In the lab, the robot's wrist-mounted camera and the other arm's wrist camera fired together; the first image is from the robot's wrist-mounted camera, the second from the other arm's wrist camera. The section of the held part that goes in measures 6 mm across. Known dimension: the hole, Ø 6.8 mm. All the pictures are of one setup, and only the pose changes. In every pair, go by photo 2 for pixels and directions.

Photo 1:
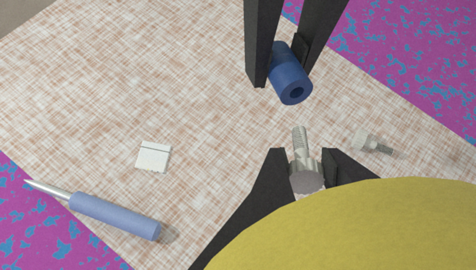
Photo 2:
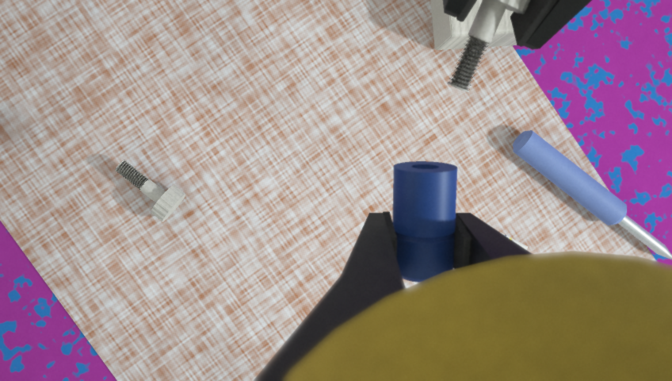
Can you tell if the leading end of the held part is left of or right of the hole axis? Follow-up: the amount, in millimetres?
Right, 7 mm
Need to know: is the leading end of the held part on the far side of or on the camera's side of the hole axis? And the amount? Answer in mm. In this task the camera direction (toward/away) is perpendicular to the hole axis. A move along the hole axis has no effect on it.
Far side, 3 mm
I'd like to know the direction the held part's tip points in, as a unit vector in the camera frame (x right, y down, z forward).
[-0.36, 0.90, 0.26]
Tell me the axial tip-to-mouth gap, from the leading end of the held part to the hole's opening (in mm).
19 mm

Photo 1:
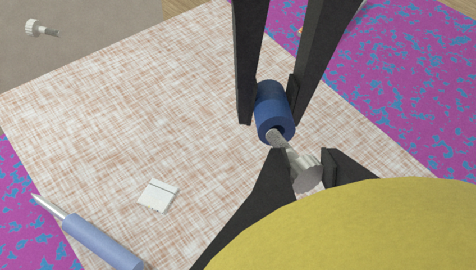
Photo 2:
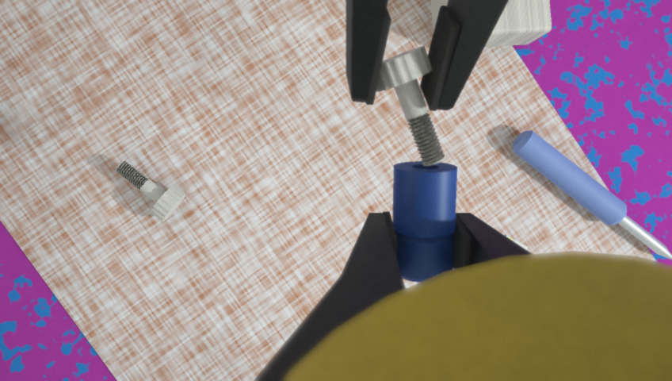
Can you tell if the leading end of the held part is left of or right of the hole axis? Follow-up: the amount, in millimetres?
Right, 2 mm
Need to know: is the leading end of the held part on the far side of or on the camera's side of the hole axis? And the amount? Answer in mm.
Far side, 1 mm
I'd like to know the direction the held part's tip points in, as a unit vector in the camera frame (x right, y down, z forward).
[0.37, 0.91, 0.21]
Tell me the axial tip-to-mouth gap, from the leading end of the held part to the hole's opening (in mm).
1 mm
